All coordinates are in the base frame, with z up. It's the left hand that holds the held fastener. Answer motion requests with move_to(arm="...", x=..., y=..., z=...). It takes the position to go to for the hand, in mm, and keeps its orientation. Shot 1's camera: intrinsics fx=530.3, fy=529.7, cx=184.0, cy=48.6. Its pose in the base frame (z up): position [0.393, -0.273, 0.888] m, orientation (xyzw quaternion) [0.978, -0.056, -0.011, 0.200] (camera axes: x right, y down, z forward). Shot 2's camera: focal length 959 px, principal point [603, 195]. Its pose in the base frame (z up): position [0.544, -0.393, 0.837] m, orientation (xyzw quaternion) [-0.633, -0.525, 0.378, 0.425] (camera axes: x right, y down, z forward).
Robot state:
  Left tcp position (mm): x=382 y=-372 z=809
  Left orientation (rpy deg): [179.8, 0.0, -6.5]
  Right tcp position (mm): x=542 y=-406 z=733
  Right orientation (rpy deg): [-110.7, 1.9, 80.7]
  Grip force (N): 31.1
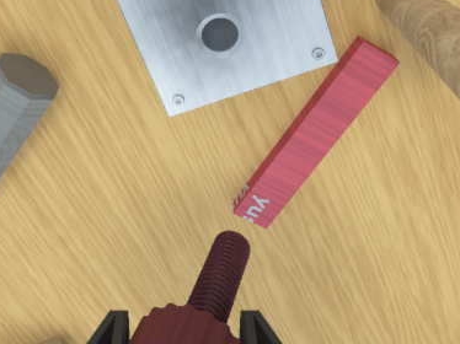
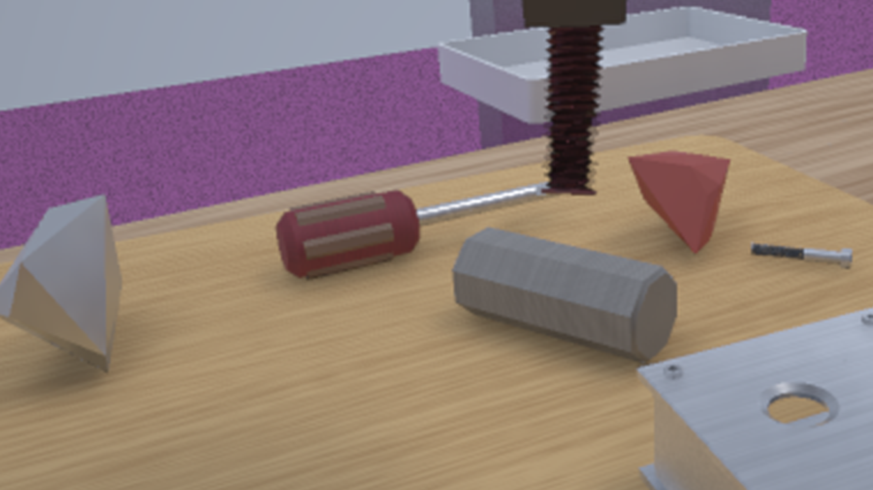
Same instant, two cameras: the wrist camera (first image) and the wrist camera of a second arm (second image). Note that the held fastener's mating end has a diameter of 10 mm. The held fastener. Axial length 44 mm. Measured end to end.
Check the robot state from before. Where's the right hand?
x=542 y=-406 z=733
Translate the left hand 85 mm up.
move_to(arm="left", x=382, y=-372, z=894)
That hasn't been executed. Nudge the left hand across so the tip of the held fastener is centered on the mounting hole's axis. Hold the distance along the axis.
move_to(arm="left", x=385, y=-331, z=809)
